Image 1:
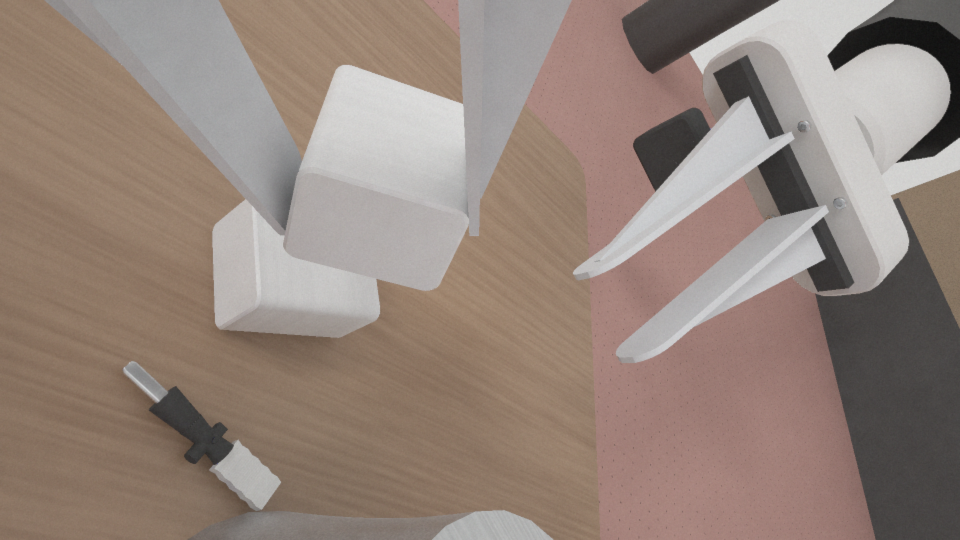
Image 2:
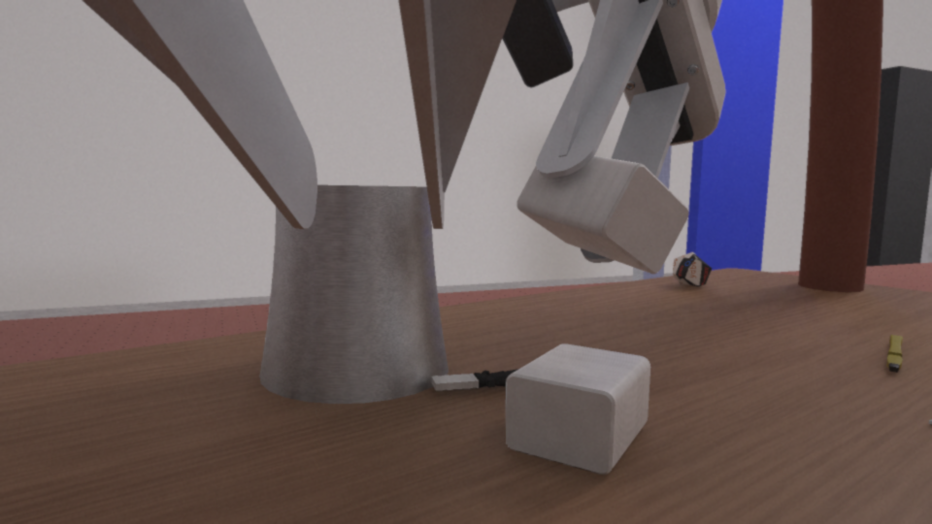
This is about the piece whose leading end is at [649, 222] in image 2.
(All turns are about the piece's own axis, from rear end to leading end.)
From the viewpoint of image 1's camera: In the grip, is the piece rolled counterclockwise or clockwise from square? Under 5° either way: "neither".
clockwise

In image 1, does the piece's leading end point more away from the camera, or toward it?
away
